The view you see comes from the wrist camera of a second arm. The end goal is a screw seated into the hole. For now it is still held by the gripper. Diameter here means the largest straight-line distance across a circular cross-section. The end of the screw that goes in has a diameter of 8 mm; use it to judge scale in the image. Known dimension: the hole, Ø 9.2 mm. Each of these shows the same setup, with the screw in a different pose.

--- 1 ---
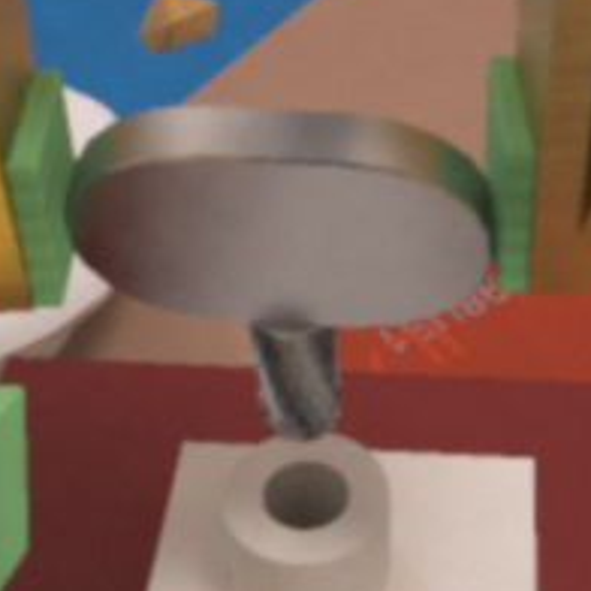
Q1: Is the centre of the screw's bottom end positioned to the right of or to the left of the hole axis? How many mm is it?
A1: 0.1 mm right

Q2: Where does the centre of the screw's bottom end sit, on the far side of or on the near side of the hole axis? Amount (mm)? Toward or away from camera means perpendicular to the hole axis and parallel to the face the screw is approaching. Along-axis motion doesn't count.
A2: 2.2 mm to the far side

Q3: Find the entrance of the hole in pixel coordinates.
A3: [305, 494]

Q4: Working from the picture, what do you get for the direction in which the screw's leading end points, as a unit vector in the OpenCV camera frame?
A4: [0.01, 0.58, 0.81]

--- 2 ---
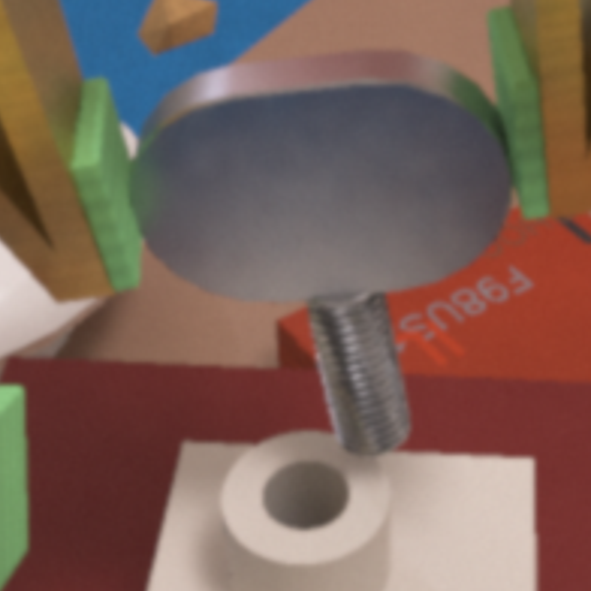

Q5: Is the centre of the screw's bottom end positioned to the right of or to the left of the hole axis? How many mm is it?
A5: 7.3 mm right

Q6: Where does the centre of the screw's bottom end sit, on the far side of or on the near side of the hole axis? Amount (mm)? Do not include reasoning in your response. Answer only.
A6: 4.8 mm to the far side

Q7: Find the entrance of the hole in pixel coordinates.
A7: [305, 494]

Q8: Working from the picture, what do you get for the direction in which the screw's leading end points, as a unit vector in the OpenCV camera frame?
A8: [0.14, 0.78, 0.61]

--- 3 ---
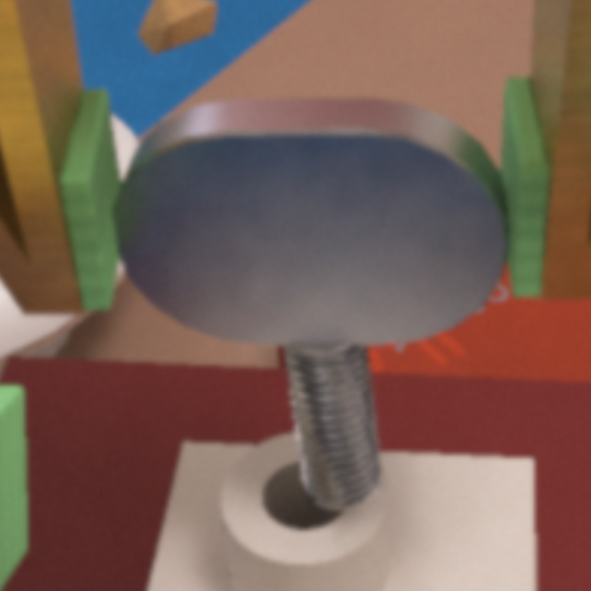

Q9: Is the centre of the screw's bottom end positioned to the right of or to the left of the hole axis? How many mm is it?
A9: 3.9 mm right

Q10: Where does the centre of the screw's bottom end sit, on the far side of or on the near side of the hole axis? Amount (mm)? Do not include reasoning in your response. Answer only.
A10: 0.9 mm to the near side

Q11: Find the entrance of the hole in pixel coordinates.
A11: [305, 494]

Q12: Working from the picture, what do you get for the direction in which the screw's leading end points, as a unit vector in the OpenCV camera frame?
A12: [0.07, 0.80, 0.60]

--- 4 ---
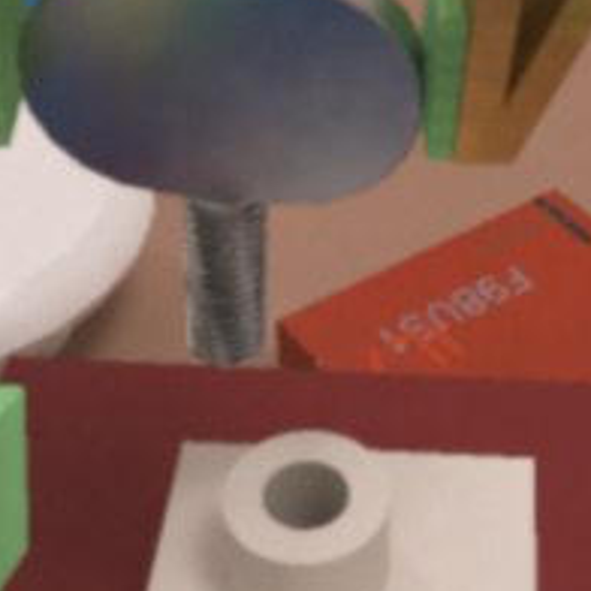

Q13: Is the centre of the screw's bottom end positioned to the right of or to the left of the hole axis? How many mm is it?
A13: 6.7 mm left

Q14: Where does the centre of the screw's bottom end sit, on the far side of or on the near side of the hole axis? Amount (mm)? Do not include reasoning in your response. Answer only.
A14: 7.9 mm to the far side

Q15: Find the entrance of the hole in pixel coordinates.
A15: [305, 494]

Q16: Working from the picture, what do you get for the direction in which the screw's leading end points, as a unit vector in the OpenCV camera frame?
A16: [-0.06, 0.75, 0.66]

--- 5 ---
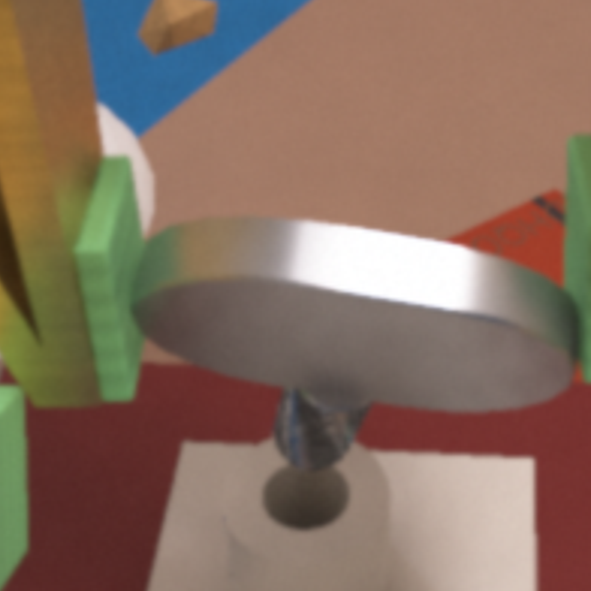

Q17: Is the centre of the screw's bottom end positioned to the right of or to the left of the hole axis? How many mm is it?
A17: 1.1 mm right

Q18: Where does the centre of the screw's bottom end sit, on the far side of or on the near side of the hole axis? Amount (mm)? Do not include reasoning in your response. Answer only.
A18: 1.0 mm to the near side

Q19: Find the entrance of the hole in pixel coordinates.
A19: [305, 494]

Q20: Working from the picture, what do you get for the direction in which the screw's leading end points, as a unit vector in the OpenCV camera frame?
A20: [-0.14, 0.42, 0.90]

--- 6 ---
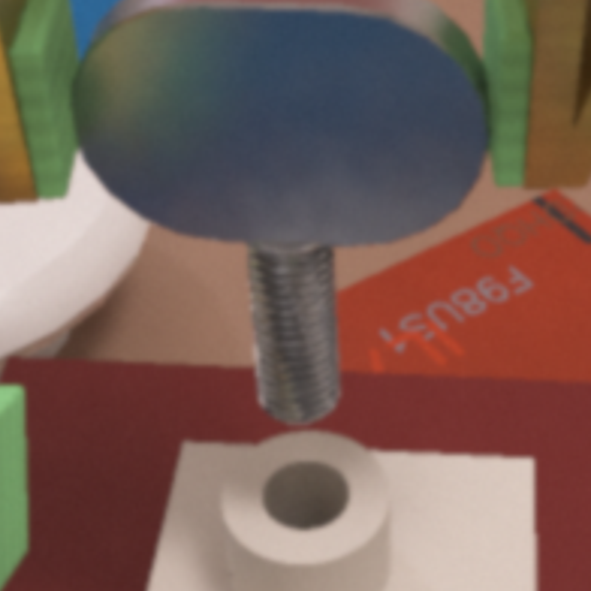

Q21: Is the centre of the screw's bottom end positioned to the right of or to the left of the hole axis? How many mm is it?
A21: 0.0 mm

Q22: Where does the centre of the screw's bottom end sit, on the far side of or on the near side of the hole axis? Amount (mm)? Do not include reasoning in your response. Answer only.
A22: 0.0 mm

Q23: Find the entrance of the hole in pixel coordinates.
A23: [305, 494]

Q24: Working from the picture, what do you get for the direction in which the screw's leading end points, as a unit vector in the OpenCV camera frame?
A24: [0.01, 0.79, 0.61]

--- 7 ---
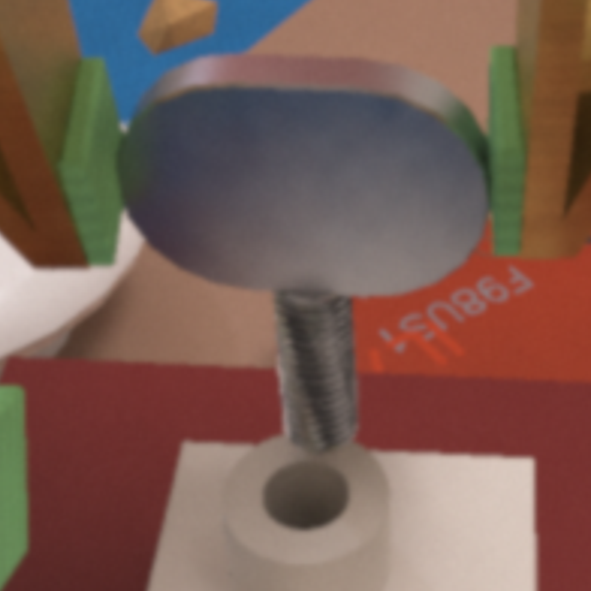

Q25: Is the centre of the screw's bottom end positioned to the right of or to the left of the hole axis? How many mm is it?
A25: 2.1 mm right

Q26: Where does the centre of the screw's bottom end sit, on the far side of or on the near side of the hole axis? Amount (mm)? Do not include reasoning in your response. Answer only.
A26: 7.1 mm to the far side

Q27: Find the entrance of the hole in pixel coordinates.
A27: [305, 494]

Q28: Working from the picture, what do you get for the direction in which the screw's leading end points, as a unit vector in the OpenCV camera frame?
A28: [0.03, 0.79, 0.61]

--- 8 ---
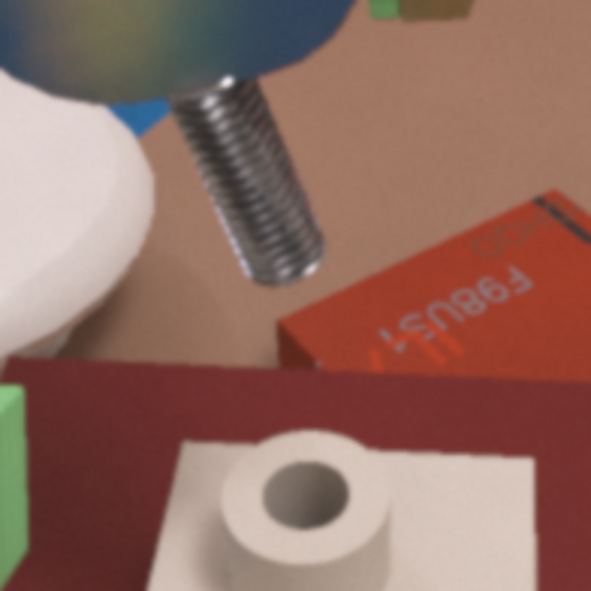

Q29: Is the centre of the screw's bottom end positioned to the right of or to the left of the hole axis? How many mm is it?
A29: 0.3 mm left

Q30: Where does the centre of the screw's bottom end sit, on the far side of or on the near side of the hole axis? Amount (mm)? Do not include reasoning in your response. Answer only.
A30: 2.3 mm to the far side

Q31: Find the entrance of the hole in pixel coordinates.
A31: [305, 494]

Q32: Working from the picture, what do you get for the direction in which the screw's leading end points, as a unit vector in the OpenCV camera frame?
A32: [0.29, 0.76, 0.58]
